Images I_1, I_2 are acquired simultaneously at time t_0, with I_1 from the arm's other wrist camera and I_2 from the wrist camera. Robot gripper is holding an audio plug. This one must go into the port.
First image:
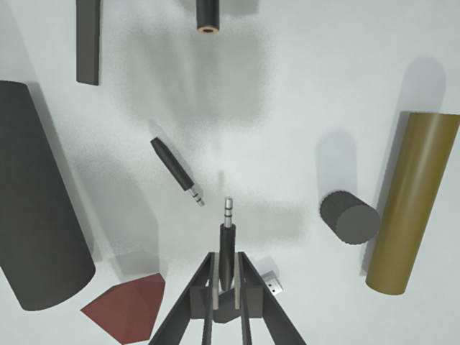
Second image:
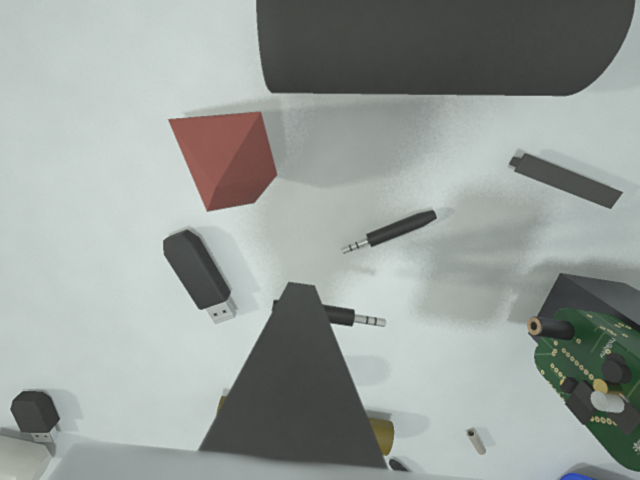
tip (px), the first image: [229, 197]
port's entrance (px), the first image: [208, 30]
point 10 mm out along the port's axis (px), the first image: [208, 61]
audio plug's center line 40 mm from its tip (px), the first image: [226, 275]
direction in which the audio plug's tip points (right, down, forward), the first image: [0.03, -0.96, -0.27]
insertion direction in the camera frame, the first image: [0.01, -0.96, -0.27]
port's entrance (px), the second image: [533, 326]
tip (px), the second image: [385, 323]
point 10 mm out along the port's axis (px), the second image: [511, 322]
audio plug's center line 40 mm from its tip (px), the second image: [290, 308]
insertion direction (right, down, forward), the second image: [0.99, 0.15, 0.07]
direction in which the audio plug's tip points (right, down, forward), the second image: [0.98, 0.17, 0.08]
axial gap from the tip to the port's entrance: 63.5 mm
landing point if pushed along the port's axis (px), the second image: [527, 342]
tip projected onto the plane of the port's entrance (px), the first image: [230, 29]
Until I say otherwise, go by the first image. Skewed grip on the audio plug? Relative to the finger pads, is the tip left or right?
right
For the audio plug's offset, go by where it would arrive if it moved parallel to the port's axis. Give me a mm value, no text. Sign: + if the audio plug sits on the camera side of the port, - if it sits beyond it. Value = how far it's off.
1.4
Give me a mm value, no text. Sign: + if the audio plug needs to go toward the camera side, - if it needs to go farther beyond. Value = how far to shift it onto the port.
-1.4
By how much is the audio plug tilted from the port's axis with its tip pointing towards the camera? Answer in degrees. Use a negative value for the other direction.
0
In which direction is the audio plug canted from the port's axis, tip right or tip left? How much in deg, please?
right, 1°
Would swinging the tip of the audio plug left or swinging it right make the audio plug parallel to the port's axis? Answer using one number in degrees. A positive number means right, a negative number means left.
-1
